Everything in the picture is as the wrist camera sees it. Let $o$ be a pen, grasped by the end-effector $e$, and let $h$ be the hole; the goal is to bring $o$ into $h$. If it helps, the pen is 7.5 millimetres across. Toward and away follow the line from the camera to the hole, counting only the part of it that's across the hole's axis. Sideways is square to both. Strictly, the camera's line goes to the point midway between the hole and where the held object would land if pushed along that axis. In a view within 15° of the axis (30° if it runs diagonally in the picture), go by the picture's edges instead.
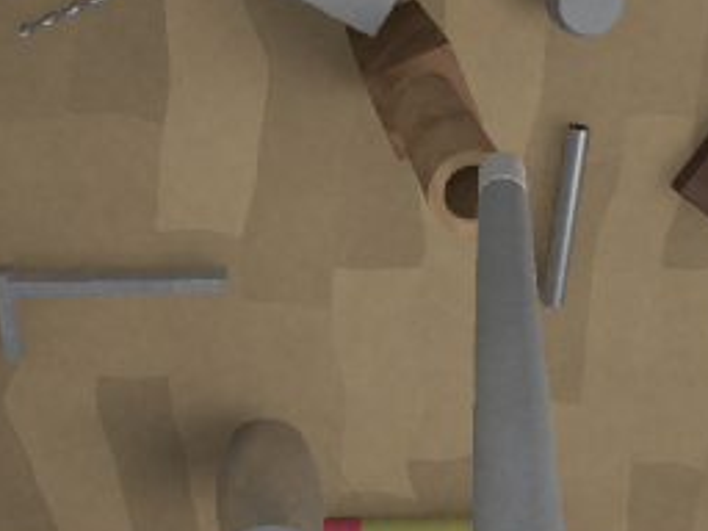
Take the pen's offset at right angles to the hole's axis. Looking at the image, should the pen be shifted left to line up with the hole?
Yes

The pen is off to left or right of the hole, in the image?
Right

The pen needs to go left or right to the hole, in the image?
Left

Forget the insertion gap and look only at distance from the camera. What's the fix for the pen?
Move it away from the camera.

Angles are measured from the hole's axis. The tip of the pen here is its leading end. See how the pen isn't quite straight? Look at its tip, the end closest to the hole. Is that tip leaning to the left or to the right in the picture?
Right

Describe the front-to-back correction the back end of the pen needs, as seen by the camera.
Leaning away from the camera

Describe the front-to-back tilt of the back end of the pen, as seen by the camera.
Leaning toward the camera

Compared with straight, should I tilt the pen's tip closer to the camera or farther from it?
Closer to the camera.
